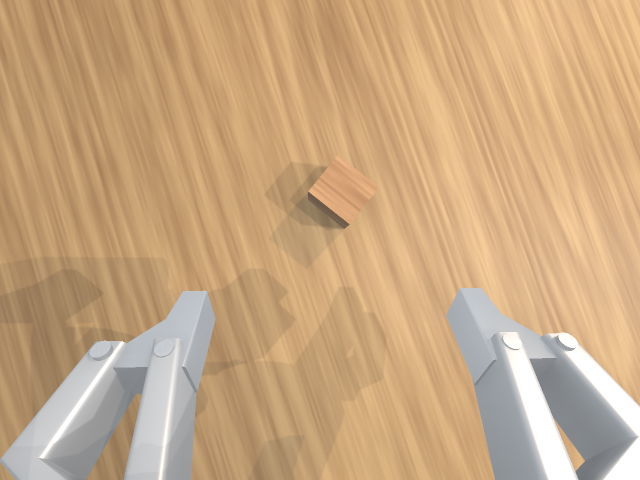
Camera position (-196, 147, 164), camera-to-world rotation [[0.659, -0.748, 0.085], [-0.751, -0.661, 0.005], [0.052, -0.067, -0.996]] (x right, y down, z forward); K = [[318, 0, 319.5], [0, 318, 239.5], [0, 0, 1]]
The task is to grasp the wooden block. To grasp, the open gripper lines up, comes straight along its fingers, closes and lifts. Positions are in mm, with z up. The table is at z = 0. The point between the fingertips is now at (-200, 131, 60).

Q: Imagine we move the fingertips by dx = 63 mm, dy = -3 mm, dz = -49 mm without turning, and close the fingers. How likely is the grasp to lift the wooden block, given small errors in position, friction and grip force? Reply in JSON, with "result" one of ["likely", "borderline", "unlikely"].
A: {"result": "unlikely"}

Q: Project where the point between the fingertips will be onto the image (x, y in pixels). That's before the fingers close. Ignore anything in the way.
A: (412, 196)

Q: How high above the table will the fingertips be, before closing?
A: 11 mm

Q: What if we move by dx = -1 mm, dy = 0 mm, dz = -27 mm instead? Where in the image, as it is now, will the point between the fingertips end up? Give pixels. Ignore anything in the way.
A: (327, 296)

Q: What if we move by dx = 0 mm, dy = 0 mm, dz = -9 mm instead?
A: (331, 300)

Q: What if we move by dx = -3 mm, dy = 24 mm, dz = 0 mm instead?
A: (273, 262)

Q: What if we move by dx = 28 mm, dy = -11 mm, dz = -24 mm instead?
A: (394, 260)
